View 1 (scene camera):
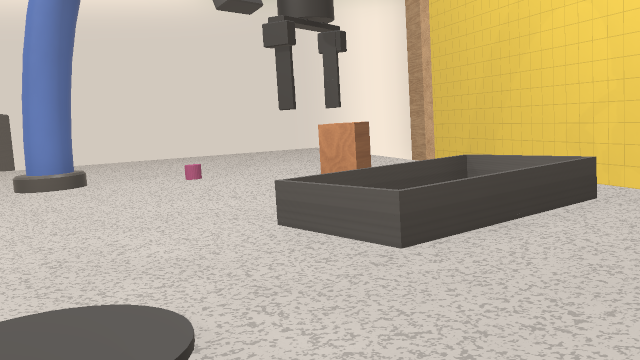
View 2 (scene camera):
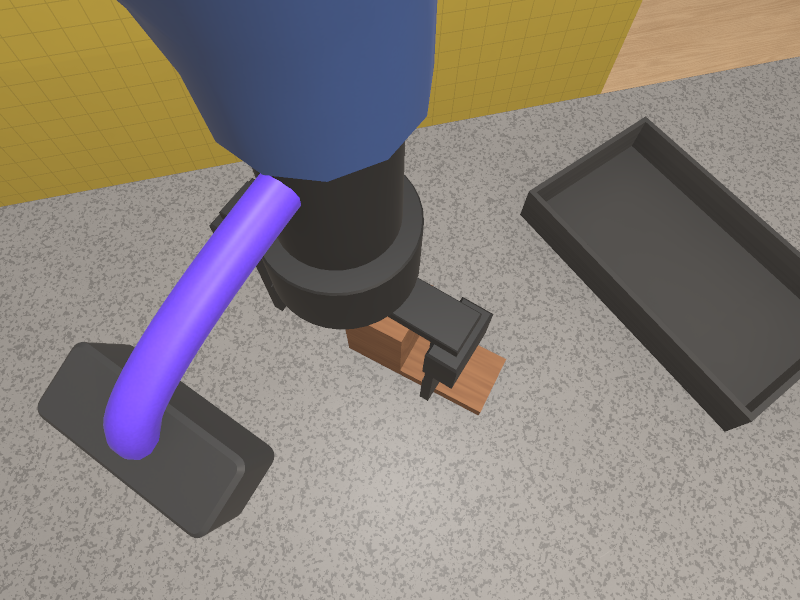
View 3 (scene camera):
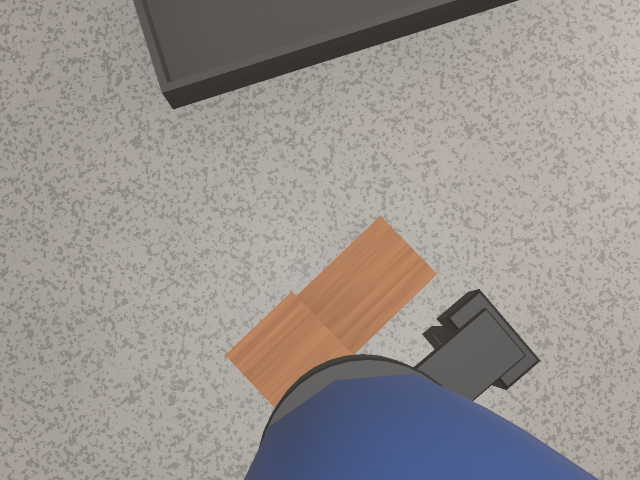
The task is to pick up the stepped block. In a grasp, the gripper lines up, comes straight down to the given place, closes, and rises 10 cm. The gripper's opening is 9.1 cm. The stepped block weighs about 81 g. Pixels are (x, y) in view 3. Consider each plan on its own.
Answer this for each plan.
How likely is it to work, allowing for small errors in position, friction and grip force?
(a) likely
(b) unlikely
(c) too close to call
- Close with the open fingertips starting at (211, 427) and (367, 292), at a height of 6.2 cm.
a
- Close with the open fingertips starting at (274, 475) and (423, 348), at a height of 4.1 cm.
b
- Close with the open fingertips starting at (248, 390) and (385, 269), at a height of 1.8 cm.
a
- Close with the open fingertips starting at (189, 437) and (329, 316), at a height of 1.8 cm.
a
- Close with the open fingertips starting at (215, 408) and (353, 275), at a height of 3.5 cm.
a
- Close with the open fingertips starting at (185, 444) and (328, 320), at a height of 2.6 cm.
a
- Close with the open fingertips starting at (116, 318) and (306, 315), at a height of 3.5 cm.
b
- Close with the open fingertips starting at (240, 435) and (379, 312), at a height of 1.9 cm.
a
